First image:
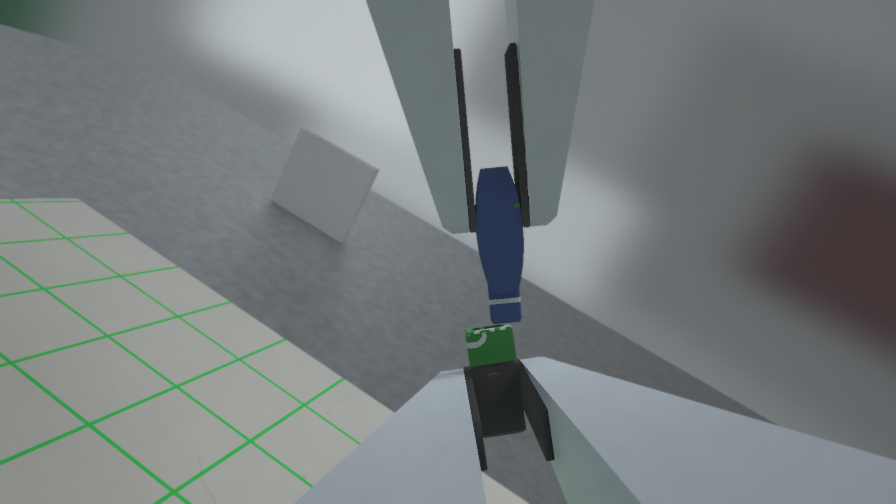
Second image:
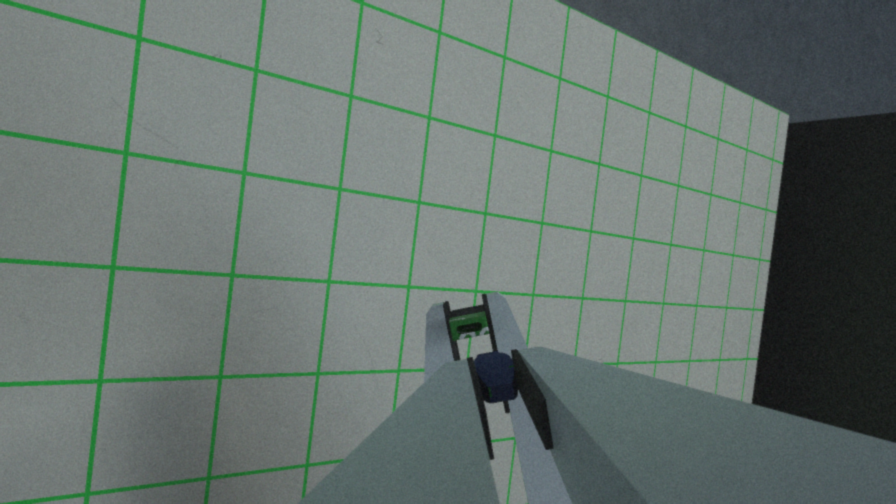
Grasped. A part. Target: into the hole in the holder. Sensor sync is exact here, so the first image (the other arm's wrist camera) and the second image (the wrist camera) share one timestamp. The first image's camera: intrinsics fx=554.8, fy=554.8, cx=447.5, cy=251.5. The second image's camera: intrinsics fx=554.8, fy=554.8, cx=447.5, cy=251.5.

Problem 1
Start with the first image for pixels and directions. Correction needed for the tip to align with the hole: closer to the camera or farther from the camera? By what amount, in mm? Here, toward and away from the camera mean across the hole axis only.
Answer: 7.4 mm farther
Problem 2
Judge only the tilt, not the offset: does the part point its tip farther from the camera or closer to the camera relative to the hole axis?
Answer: Farther
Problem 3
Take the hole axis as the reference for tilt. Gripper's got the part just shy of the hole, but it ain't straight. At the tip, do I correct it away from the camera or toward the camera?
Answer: Toward
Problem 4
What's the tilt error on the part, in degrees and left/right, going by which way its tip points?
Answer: 3° left
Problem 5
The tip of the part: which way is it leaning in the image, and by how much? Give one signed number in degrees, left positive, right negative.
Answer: 3°
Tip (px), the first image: [506, 322]
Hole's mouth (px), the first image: [487, 327]
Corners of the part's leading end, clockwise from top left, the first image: [492, 322], [519, 320], [520, 321], [493, 324]
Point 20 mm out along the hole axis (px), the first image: [474, 237]
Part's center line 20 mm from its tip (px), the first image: [498, 225]
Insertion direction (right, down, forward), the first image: [0.15, 0.99, 0.09]
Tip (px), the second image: [487, 354]
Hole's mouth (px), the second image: [469, 328]
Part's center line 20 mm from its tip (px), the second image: [495, 377]
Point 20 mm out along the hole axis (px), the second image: [469, 342]
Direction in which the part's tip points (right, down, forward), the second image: [-0.02, -0.07, 1.00]
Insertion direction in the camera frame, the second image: [0.04, -0.04, 1.00]
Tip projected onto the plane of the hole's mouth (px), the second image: [487, 353]
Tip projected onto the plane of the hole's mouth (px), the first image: [508, 332]
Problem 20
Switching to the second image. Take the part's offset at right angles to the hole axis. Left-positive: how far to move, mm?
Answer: 5.0 mm
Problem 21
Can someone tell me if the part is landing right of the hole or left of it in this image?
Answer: It's landing right of it.
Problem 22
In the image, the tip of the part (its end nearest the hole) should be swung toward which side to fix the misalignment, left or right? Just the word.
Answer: right
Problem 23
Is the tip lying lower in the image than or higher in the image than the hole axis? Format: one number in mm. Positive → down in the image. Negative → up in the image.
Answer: 6.8
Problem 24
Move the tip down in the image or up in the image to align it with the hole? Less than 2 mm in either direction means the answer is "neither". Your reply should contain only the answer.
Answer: Up
